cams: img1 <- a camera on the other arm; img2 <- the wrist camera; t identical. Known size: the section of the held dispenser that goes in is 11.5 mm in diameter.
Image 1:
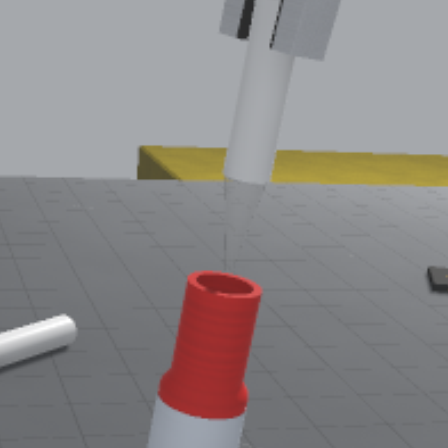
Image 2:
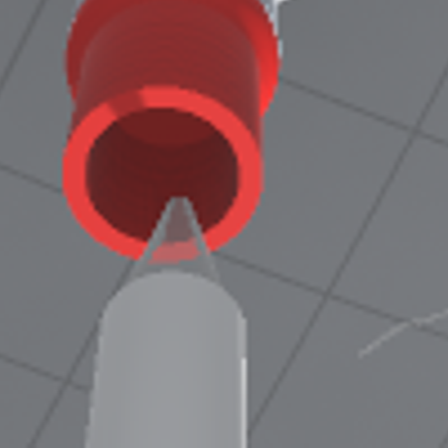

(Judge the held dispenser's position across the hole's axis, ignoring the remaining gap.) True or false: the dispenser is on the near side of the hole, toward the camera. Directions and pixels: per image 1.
False

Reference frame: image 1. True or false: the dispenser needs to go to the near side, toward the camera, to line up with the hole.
True

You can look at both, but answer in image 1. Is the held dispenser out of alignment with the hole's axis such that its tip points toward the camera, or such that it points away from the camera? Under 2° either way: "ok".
ok

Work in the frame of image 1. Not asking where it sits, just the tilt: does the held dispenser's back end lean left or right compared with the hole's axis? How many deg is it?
Left, 0.1°
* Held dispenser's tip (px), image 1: (227, 270)
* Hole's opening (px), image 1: (225, 284)
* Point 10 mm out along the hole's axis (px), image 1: (231, 250)
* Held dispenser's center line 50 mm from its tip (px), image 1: (262, 96)
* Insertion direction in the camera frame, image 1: [-0.18, 0.94, 0.30]
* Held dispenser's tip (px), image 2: (179, 205)
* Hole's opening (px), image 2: (162, 176)
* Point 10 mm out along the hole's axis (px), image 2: (158, 216)
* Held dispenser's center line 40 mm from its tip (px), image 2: (168, 400)
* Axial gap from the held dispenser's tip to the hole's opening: 3.1 mm
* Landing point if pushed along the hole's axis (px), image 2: (180, 193)
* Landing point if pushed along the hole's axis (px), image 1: (225, 281)

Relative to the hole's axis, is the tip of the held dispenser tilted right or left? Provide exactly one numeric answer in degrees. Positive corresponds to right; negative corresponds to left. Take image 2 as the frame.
-0.4

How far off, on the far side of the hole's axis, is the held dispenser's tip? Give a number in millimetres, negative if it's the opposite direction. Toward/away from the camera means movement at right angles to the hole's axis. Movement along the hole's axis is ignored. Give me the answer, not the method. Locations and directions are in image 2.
1.9

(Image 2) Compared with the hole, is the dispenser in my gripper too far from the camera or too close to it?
It's too far from the camera.
